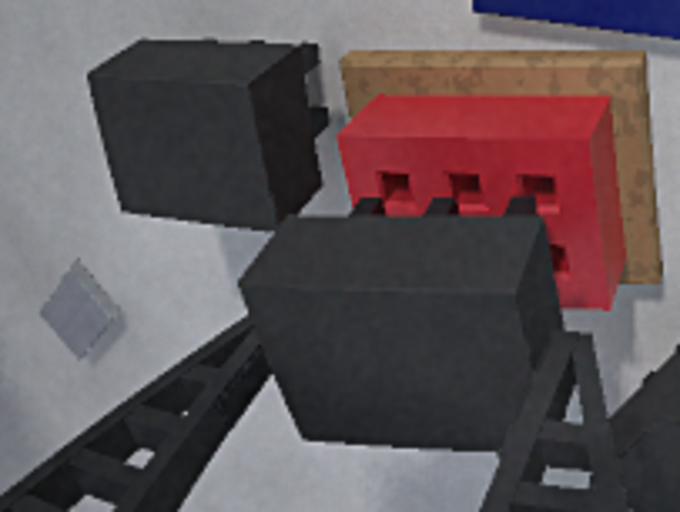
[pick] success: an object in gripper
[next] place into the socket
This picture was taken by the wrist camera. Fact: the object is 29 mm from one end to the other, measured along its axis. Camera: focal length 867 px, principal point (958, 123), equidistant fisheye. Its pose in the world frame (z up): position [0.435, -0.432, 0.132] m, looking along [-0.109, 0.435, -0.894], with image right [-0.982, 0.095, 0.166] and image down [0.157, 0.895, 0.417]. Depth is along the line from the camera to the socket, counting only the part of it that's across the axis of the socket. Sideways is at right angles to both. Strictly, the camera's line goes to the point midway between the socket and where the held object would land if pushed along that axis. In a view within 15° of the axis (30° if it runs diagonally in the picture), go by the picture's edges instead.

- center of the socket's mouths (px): (471, 226)
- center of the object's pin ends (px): (455, 244)
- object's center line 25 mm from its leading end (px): (403, 353)
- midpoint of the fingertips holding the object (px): (420, 329)
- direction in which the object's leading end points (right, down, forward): [-0.22, -0.41, 0.88]
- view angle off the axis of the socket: 38°
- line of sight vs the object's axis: 37°
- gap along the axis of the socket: 7.4 mm
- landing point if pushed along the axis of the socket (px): (470, 218)
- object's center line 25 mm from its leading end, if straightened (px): (394, 353)

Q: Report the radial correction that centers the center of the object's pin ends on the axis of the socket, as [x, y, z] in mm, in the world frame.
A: [0.5, 1.5, 0.0]

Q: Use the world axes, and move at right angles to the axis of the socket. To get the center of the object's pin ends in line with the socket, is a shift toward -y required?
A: no

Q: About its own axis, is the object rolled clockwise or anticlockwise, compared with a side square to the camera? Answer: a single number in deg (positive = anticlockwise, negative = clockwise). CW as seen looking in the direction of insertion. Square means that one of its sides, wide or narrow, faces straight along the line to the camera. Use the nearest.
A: 35

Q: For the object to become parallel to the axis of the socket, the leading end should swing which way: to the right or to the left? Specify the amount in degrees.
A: right, 2°

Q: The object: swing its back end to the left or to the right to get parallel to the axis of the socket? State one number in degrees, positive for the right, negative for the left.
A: -2

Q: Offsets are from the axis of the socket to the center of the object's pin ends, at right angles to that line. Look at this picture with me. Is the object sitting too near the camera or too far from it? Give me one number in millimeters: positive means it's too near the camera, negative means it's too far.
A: +1.3 mm

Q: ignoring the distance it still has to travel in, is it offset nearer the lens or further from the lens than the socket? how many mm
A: nearer the lens, 1.3 mm

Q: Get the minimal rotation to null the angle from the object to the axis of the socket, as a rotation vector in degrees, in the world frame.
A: [0, 3, 0]

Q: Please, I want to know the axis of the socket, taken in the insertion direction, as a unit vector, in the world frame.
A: [0.00, 0.00, -1.00]
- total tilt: 3°
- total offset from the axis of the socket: 1.5 mm
